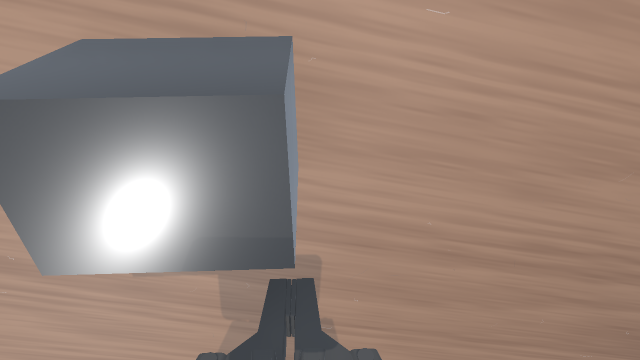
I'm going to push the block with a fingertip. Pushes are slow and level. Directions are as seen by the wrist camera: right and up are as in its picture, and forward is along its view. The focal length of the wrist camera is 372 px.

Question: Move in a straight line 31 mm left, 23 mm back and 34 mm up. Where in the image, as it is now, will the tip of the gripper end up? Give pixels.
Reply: (184, 198)

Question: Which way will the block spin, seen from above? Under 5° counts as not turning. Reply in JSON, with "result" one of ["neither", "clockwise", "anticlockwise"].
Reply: {"result": "neither"}
